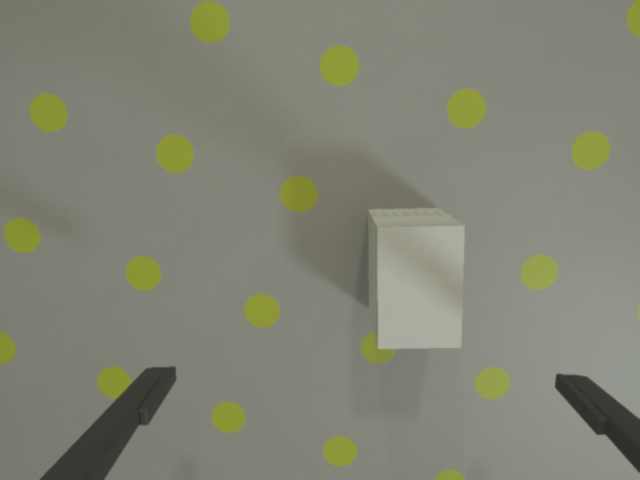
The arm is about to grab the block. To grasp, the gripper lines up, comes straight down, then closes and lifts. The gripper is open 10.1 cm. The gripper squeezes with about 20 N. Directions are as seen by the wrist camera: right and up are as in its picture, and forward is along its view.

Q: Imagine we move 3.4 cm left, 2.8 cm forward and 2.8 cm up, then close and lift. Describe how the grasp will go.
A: A finger hits the block on the way in.

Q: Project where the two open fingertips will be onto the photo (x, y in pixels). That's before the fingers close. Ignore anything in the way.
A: (96, 262) and (409, 267)

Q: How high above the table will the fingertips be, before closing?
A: 1.9 cm

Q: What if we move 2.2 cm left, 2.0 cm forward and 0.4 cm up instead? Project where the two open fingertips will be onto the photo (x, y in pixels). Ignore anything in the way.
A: (122, 342) and (452, 348)

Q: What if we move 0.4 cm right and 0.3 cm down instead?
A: (189, 385) and (567, 392)

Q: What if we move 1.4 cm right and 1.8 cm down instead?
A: (226, 439) and (605, 447)

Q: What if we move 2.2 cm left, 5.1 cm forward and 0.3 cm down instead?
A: (155, 345) and (432, 350)

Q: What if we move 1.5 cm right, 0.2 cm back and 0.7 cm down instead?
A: (229, 402) and (612, 409)

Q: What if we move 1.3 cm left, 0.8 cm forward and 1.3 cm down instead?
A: (140, 411) and (496, 418)

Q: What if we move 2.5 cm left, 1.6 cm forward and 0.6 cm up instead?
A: (107, 340) and (446, 346)
